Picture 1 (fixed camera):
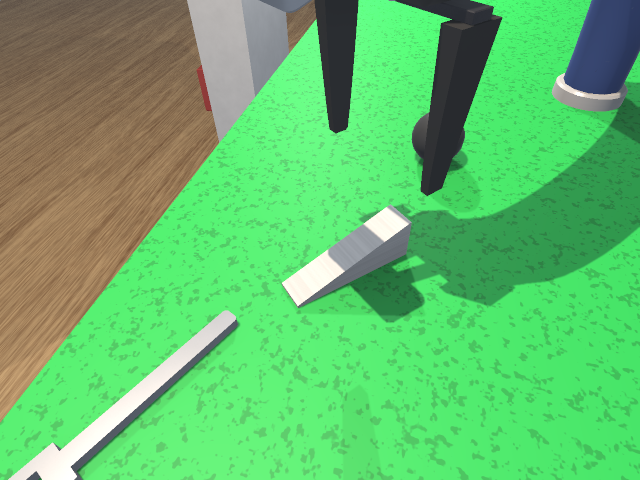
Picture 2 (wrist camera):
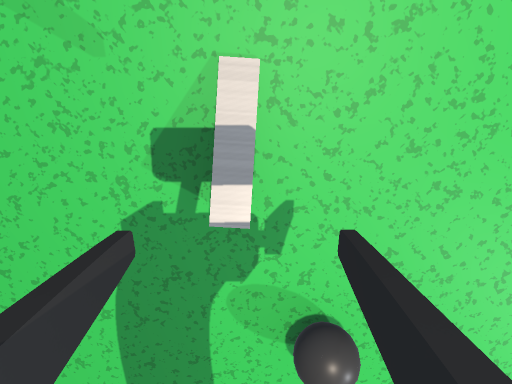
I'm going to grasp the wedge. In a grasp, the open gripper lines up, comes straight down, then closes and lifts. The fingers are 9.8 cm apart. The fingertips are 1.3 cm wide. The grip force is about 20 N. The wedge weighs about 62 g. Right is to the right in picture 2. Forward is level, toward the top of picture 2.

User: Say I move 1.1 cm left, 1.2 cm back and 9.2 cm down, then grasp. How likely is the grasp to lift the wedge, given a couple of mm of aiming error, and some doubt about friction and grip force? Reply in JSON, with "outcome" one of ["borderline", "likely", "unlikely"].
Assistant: {"outcome": "likely"}

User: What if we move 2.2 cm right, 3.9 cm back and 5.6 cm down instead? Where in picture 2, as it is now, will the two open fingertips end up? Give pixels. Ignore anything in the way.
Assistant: (204, 252) and (343, 251)

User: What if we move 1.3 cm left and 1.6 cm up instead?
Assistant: (88, 260) and (317, 259)
